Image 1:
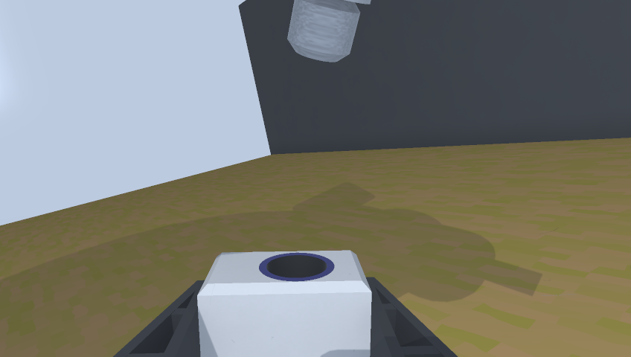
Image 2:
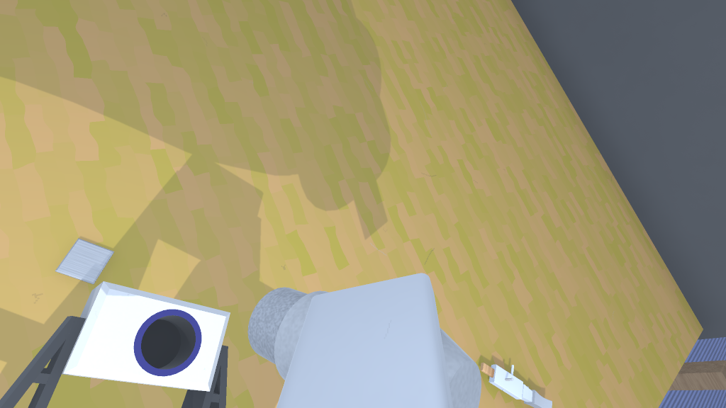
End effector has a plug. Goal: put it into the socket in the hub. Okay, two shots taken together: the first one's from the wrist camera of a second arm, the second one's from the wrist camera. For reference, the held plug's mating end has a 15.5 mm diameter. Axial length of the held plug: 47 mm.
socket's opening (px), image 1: [296, 265]
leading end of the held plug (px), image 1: [316, 55]
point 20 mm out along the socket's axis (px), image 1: [296, 190]
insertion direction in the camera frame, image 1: [0.00, 0.98, 0.19]
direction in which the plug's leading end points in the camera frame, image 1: [-0.22, 0.86, 0.46]
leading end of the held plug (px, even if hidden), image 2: [272, 319]
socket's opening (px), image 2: [169, 341]
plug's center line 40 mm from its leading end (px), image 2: [421, 385]
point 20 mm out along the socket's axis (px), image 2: [192, 337]
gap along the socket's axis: 53.0 mm
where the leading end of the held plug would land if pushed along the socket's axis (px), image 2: [189, 334]
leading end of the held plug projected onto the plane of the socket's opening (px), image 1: [316, 261]
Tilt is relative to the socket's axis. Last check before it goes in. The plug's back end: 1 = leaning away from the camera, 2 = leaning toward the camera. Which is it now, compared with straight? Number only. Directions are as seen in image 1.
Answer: 2
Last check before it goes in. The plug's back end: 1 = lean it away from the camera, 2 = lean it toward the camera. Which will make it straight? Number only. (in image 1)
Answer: 1
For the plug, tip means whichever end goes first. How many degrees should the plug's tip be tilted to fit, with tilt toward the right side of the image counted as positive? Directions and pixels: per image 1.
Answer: 12.3°
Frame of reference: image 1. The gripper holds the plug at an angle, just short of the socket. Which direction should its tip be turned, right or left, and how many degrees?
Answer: Right, 12.3 degrees
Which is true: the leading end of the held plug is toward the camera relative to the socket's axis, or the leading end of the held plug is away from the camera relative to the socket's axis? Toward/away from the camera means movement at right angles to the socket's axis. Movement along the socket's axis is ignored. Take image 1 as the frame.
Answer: away
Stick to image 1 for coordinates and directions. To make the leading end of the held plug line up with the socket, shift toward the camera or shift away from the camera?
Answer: toward
